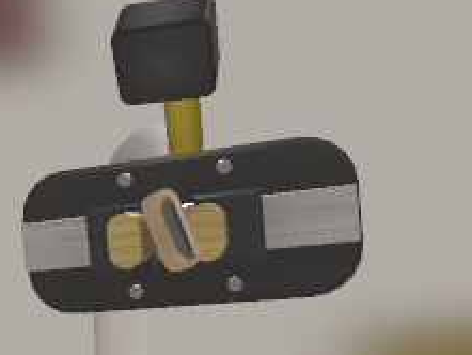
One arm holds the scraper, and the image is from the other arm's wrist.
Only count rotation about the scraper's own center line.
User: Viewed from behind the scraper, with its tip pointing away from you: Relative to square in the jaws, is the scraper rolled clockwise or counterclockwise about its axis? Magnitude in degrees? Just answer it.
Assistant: clockwise, 16°
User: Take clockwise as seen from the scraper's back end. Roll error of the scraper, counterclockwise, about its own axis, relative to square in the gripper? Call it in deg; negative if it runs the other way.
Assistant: -16
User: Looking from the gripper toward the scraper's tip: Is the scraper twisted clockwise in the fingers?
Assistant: yes
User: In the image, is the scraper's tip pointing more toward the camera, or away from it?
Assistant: toward
